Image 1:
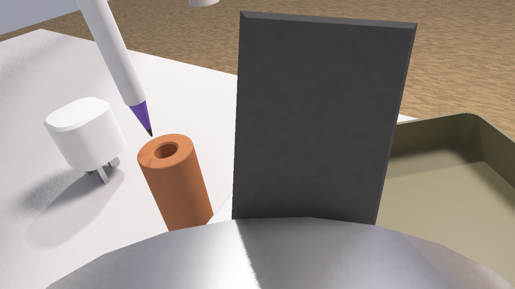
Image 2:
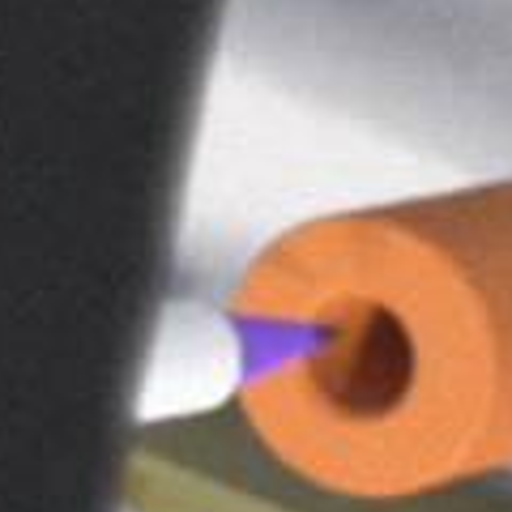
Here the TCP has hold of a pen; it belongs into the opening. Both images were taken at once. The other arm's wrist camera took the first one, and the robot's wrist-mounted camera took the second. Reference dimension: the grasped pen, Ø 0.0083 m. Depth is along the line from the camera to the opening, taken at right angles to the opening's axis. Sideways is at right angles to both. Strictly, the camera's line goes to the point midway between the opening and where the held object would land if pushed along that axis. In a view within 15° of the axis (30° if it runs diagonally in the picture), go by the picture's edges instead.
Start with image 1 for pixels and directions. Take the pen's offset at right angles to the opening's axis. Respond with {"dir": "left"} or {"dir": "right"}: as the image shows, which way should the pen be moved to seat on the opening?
{"dir": "right"}
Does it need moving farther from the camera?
No.
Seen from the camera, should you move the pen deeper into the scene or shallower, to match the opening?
Shallower
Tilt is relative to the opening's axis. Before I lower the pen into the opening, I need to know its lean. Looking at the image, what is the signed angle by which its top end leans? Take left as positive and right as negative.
2°
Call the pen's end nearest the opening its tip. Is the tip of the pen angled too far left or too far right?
Too far right
